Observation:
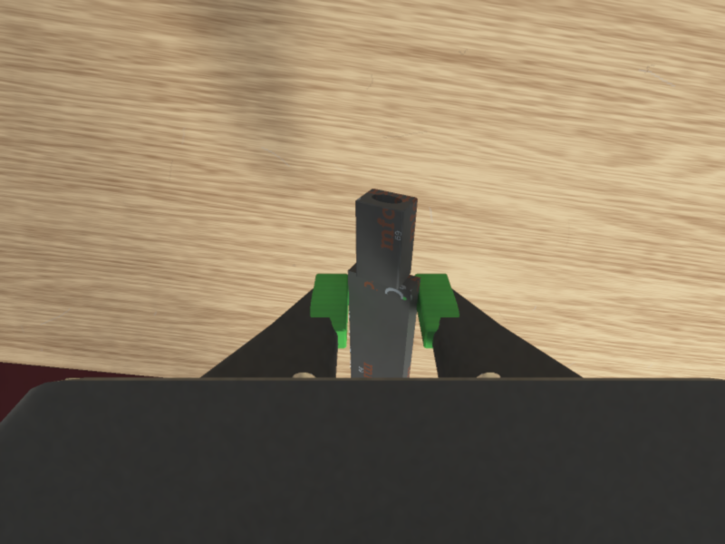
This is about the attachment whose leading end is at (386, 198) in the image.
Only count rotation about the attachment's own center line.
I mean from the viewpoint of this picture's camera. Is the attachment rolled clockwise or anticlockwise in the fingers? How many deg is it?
Clockwise, 29°
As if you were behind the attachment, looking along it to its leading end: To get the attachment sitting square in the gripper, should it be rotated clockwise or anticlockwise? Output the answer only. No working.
Clockwise
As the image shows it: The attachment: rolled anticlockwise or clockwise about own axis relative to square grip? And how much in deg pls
Clockwise, 29°
